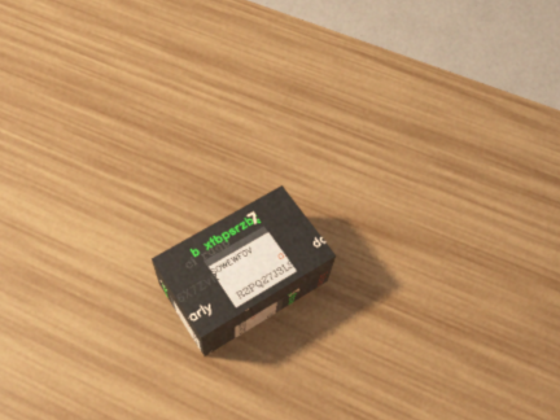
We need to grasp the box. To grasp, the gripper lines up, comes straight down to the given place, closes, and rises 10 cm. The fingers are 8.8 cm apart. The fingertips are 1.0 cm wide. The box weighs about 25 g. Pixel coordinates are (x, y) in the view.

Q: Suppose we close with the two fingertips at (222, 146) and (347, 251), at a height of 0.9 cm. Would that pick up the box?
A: No.
